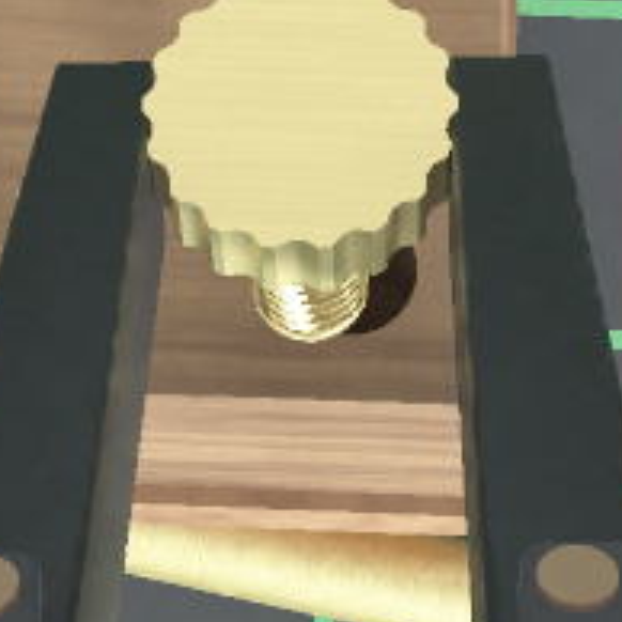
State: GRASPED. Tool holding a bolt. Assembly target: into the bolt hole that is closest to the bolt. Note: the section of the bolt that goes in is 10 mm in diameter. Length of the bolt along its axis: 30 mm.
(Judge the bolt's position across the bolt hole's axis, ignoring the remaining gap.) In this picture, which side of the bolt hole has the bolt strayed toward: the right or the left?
It has strayed toward the left.
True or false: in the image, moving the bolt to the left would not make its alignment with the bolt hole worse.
False
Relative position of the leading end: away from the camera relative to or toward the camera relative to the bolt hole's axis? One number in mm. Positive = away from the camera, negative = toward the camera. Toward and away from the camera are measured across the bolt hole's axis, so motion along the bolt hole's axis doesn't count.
-1.7
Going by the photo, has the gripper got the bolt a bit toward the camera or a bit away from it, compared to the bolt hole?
A bit toward the camera, 1.7 mm.
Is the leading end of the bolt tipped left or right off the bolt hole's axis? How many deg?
0 degrees
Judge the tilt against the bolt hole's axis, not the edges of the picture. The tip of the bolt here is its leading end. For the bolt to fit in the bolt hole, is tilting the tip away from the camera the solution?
Yes
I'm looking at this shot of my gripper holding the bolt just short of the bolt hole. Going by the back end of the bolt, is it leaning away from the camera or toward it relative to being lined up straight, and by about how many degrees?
Away from the camera, 6°
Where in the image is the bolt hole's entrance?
(350, 269)
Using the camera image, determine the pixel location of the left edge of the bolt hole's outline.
(284, 274)
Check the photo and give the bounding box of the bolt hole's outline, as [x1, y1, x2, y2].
[284, 205, 417, 335]
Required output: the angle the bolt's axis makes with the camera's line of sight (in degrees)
27 degrees
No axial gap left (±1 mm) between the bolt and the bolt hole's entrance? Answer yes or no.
yes
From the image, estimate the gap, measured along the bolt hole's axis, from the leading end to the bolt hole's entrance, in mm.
0.6 mm
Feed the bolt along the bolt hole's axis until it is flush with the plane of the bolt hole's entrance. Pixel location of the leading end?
(310, 291)
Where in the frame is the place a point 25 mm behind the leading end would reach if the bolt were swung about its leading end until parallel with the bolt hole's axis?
(301, 165)
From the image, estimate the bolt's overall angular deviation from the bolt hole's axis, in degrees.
6 degrees
